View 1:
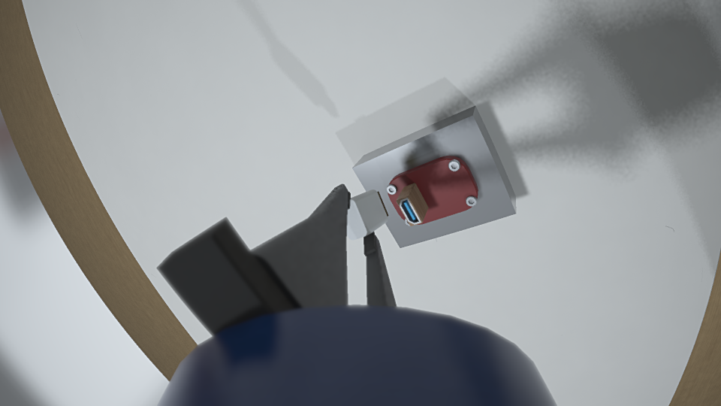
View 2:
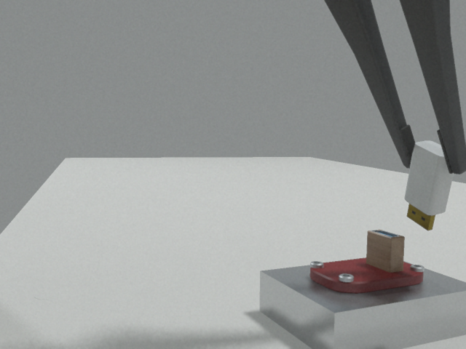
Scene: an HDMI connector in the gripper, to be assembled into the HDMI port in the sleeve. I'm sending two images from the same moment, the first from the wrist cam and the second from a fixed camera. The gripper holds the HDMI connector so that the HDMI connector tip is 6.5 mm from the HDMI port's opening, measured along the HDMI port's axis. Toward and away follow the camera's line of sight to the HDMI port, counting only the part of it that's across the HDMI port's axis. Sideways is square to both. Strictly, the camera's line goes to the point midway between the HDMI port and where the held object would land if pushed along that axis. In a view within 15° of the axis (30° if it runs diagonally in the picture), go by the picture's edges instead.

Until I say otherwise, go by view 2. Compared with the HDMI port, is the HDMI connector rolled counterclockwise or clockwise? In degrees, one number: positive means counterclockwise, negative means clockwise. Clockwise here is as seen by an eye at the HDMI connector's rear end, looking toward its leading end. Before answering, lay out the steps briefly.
Across its leading end, its midline runs from (410, 216) to (431, 230)
Matched to the HDMI port, that would run from (410, 216) to (431, 230)
So it's rolled about 0°
=> 0

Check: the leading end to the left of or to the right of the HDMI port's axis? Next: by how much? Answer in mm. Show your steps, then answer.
Leading end at (420, 223), HDMI port at (385, 233)
Gap along the axis ≈ 6.5 mm
Pushed straight in, it lands at (419, 236)
Its miss has a component of 34.5 px right
Scale that way ≈ 2.25 px/mm
Offset = 34.5 / 2.25 = 15.3 mm
=> right, 15.3 mm

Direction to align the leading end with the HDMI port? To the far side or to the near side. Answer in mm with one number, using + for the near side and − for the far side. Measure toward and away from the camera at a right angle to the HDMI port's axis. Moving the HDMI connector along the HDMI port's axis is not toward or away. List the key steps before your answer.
View 2: leading end at (420, 223), HDMI port at (385, 233)
View 1: leading end at (380, 204), HDMI port at (409, 212)
Let g be the gap along the axis, d the offset away from view 2's camera, and s the offset to the right in view 2
s ≈ 15.3 mm
In view 2 it looks 5.8 mm out along the axis: 0.98 g + 0.2 d - 0.01 s = 5.8
In view 1 it looks 3.2 mm out along the axis: 0.57 g + 0.82 d + 0.1 s = 3.2
Solving: g = 6.6 mm, d = -2.5 mm
=> -2.5

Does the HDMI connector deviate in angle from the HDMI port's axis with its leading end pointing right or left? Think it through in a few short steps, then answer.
Leading end at (420, 223)
30 mm back along its center line: (432, 163)
If it were straight, that would be at (423, 157)
The difference has a component of 8.2 px right
At about 2.4 px/mm, that's 8.2 / 2.4 = 3.4 mm
Its rear end leans asin(3.4 / 30) = 7° that way, so its leading end points left
=> left

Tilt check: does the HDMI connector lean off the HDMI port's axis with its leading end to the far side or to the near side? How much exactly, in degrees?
far side, 18 deg

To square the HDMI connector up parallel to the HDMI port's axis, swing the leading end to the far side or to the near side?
near side

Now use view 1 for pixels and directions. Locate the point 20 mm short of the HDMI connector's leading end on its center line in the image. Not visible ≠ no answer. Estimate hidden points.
(366, 212)

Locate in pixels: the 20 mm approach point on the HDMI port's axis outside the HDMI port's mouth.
(399, 232)

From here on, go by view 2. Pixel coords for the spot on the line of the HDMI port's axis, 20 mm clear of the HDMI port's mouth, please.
(387, 191)

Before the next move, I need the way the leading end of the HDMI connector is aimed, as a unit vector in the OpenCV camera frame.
[-0.03, 0.90, 0.43]

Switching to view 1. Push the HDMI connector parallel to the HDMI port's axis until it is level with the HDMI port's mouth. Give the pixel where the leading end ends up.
(383, 198)

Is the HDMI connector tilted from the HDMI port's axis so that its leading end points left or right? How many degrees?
right, 10 deg

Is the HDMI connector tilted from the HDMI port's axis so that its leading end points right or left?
right
